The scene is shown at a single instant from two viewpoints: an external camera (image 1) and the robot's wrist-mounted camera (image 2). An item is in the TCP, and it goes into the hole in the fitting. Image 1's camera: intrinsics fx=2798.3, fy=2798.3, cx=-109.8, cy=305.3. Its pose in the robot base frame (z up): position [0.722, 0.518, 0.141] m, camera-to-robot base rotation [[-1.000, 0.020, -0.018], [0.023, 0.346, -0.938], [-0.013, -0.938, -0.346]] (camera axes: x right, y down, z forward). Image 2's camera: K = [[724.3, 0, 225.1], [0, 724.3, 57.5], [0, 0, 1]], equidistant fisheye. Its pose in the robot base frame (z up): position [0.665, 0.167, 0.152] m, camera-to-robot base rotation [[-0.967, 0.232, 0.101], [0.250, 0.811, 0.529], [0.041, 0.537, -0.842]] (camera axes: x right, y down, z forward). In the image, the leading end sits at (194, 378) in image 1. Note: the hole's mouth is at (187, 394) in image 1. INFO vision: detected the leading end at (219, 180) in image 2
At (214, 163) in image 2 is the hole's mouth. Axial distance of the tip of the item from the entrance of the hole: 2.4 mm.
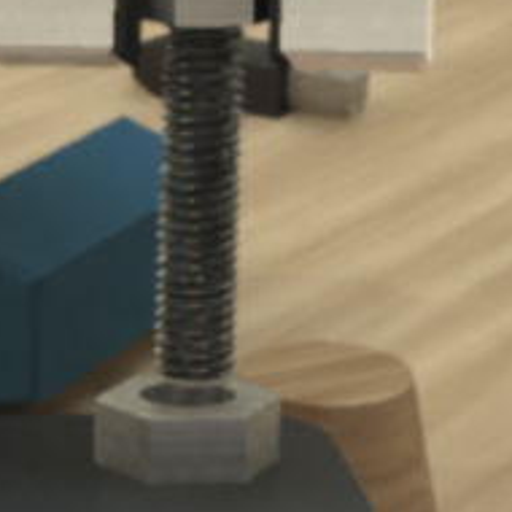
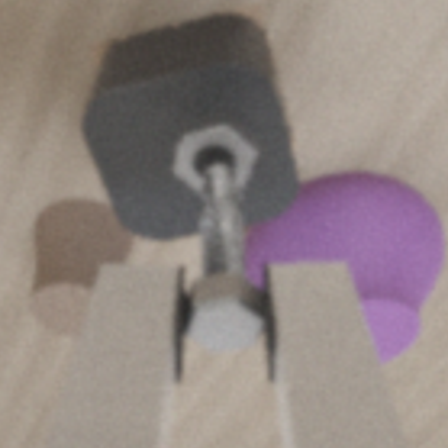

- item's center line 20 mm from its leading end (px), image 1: (200, 175)
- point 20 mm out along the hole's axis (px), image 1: (189, 194)
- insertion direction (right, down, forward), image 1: [0.02, 0.97, 0.23]
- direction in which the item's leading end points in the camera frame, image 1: [0.00, 0.97, 0.24]
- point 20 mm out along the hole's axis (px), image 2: (214, 223)
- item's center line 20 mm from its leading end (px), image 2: (221, 242)
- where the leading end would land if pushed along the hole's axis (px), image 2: (219, 173)
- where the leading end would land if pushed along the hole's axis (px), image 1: (193, 401)

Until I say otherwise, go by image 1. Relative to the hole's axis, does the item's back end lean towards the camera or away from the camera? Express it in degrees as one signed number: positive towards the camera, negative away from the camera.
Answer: 0

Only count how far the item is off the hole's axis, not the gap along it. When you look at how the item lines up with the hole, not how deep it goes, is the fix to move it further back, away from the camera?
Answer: Yes

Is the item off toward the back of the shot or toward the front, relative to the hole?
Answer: Toward the front
